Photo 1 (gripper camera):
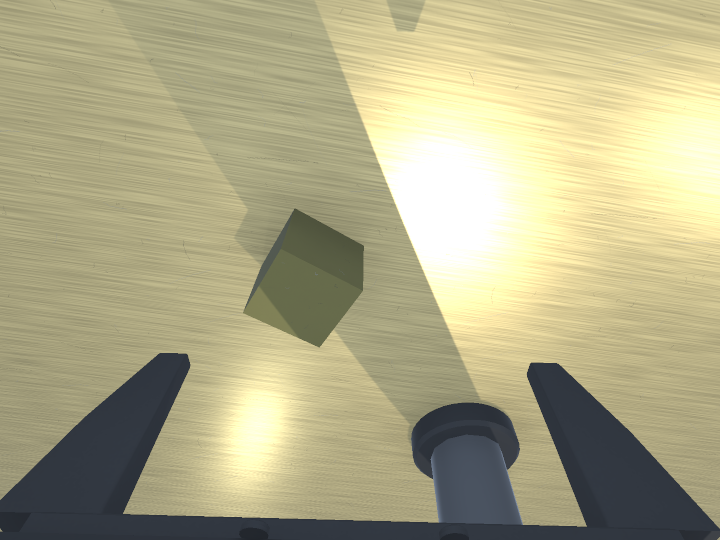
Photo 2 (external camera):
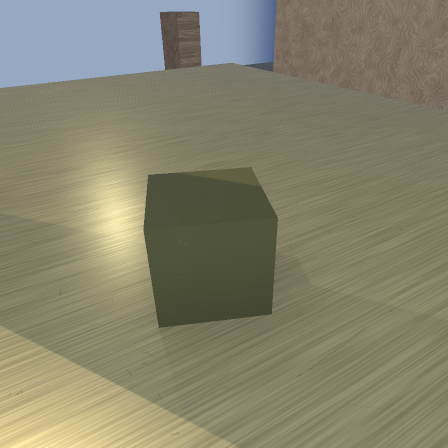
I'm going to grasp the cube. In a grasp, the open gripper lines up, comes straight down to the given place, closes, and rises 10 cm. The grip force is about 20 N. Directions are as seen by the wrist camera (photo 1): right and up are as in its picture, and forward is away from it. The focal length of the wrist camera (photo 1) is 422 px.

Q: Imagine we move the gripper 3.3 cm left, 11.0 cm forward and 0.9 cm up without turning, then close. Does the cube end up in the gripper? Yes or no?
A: No
